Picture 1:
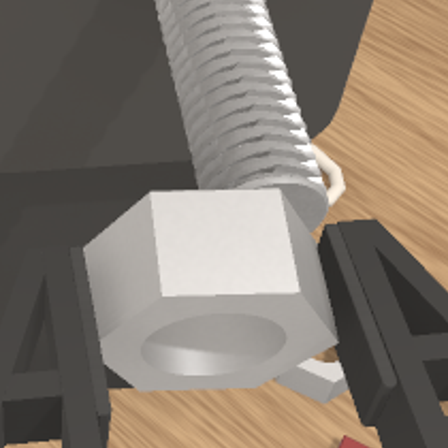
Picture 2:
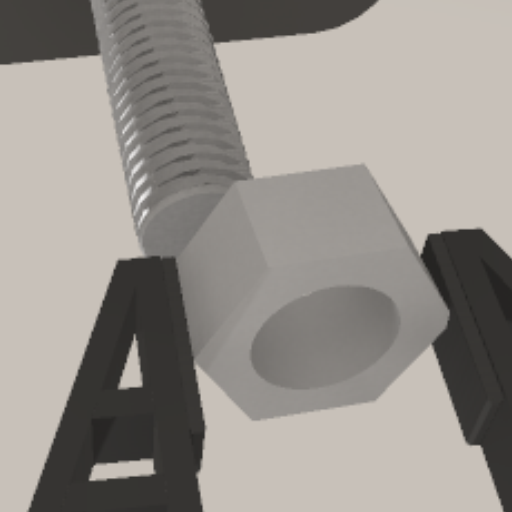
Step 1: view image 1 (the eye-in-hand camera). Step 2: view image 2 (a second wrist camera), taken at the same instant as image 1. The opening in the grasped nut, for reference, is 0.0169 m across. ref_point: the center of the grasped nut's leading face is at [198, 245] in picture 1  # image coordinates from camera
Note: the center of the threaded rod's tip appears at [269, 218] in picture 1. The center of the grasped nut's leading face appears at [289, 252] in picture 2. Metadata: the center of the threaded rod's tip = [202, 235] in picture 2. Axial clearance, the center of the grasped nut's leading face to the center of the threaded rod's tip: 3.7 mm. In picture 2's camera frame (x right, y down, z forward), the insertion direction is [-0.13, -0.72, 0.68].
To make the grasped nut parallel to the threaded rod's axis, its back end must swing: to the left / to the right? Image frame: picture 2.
left
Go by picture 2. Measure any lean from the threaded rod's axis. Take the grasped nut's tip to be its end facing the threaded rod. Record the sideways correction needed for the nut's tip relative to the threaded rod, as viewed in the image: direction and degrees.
Right, 4°
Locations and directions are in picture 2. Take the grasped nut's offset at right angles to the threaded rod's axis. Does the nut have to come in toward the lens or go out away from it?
in
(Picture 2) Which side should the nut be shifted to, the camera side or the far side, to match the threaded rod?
The camera side, 2.9 mm.
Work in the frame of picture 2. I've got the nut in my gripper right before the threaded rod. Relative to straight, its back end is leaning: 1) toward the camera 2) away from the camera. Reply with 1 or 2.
1
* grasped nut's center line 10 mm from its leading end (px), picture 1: [209, 318]
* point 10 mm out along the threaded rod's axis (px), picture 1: [287, 285]
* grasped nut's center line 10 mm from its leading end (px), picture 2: [315, 315]
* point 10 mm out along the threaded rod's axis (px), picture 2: [218, 301]
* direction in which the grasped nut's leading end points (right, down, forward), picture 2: [-0.18, -0.66, 0.73]
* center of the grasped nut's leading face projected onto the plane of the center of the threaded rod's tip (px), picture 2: [282, 229]
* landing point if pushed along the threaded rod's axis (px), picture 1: [193, 221]
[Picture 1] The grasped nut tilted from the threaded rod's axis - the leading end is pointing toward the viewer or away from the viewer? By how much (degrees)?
toward, 4°
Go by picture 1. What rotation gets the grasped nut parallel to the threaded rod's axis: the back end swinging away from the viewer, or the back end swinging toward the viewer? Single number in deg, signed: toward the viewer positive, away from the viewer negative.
4
